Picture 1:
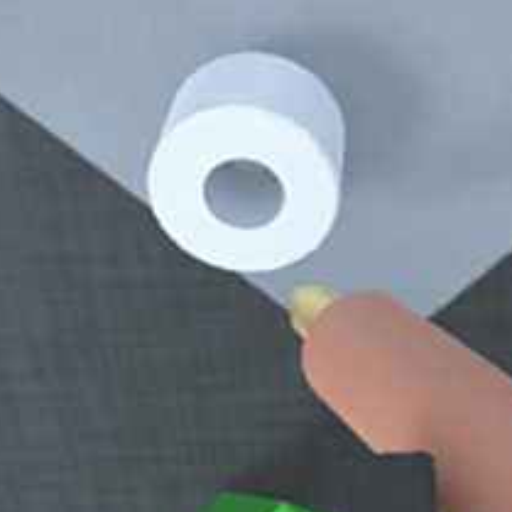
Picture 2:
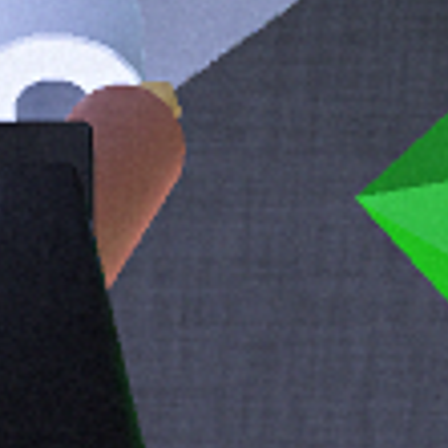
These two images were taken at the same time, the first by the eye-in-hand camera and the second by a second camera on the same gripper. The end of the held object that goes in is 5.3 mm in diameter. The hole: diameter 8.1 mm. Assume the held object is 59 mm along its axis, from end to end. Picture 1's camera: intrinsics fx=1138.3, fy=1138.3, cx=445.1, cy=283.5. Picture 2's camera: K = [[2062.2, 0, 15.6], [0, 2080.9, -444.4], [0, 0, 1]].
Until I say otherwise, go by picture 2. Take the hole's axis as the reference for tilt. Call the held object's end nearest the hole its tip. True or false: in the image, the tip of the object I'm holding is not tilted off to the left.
True
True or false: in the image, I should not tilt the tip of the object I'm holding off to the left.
False
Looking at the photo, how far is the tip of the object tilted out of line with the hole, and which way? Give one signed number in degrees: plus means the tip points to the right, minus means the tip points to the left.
14°
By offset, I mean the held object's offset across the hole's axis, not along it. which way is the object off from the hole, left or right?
right
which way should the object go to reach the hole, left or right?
left
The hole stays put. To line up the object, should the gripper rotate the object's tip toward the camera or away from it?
Rotate the tip 26° toward the camera.
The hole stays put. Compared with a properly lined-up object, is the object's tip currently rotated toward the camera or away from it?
The tip is rotated 26° away from the camera.
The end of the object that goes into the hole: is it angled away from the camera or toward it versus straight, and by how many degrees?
Away from the camera, 26°
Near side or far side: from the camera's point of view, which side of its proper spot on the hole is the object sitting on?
Near side
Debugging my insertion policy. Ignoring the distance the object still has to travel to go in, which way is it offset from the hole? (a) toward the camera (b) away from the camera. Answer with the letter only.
a
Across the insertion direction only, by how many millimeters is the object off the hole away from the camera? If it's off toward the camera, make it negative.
-3.0 mm
